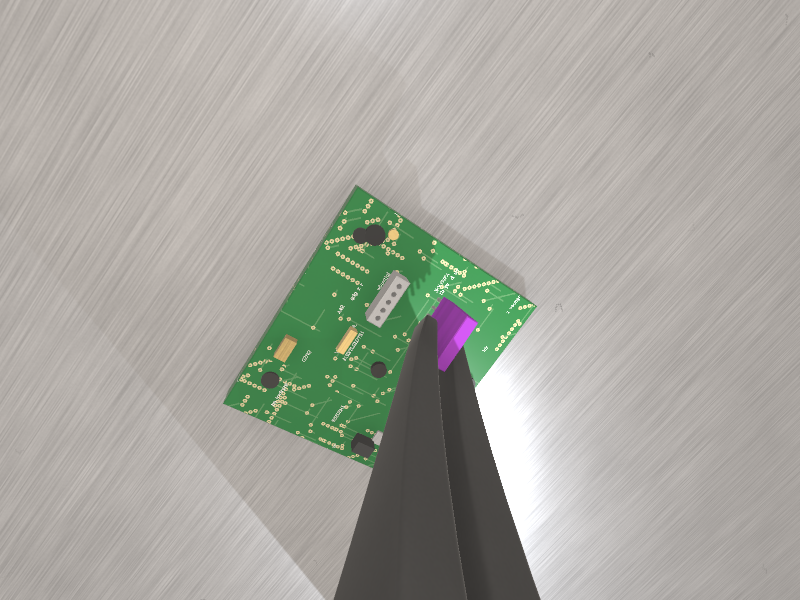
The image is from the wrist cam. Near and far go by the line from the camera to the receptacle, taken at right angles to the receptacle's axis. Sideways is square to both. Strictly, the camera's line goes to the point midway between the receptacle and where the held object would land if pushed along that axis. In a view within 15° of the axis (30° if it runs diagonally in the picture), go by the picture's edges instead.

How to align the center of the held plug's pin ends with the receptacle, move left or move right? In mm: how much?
left, 10.8 mm
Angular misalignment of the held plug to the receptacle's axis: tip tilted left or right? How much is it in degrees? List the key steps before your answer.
Tip at (428, 315)
20 mm back along its center line: (446, 334)
If it were straight, that would be at (441, 337)
The difference has a component of 5.6 px right
At about 3.09 px/mm, that's 5.6 / 3.09 = 1.8 mm
Its rear end leans asin(1.8 / 20) = 5° that way, so its tip points left
So: left, 5 deg
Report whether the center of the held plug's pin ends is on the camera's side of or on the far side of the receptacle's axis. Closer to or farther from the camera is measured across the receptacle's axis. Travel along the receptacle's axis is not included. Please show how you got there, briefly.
Tip at (428, 315), receptacle at (388, 302)
Gap along the axis ≈ 0.8 mm
Pushed straight in, it lands at (427, 314)
Its miss has a component of 28.1 px away from the camera
Scale that way ≈ 2.54 px/mm
Offset = 28.1 / 2.54 = 11.1 mm
So: far side
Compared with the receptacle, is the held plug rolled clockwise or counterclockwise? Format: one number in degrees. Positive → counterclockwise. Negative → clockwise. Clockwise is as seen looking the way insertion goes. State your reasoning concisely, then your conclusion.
Across its tip, its midline runs from (416, 332) to (439, 297)
Matched to the receptacle, that would run from (416, 332) to (439, 297)
So it's rolled about 0°
So: 0
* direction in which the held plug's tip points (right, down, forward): [-0.24, -0.28, 0.93]
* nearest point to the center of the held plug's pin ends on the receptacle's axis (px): (388, 303)
